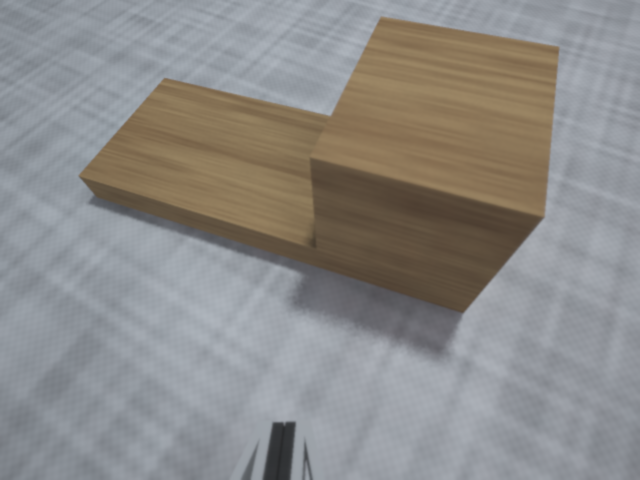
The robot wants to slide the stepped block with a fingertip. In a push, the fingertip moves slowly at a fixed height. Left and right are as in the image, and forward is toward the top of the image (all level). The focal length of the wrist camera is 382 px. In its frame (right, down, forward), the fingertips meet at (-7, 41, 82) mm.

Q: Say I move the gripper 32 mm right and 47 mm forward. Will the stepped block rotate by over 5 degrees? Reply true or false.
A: true

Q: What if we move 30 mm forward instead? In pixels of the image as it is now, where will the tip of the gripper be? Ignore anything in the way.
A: (290, 300)

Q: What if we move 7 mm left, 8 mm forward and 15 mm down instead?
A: (266, 400)
